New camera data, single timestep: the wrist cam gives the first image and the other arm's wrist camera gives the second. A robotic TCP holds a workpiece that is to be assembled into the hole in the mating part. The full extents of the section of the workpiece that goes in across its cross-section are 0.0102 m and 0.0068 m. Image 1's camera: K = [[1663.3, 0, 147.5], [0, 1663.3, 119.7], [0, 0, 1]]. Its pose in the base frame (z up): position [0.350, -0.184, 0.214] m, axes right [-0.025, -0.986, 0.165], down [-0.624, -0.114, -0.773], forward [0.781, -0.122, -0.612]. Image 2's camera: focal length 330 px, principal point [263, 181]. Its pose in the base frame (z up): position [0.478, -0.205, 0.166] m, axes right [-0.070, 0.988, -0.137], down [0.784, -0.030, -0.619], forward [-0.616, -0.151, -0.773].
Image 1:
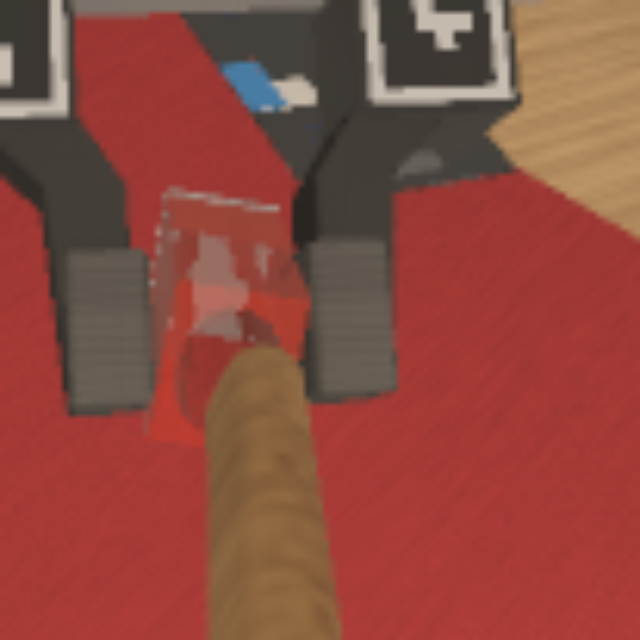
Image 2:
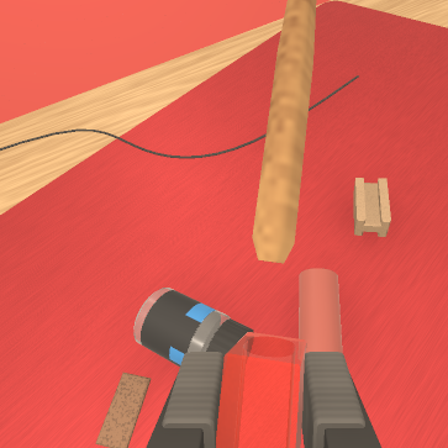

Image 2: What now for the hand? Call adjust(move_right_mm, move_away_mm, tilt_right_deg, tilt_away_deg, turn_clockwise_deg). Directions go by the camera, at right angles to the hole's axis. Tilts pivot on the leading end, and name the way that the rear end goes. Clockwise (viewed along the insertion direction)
adjust(1.0, 5.3, -2, -3, -16)
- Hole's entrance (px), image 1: [228, 373]
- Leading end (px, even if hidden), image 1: [252, 380]
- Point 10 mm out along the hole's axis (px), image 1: [235, 410]
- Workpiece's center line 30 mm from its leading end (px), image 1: [266, 548]
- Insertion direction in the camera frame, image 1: [-0.01, -0.19, 0.98]
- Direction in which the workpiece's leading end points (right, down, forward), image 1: [0.03, -0.25, 0.97]
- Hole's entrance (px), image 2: [269, 345]
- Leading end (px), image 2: [271, 261]
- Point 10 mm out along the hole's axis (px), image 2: [273, 293]
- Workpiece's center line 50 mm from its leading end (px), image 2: [297, 38]
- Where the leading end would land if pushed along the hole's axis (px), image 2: [263, 353]
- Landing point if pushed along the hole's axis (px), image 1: [240, 322]
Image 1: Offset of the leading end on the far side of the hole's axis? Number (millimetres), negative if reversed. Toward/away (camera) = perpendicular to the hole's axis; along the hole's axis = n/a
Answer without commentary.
-5
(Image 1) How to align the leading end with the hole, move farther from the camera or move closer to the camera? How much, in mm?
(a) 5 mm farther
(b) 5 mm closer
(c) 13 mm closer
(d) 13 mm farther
a
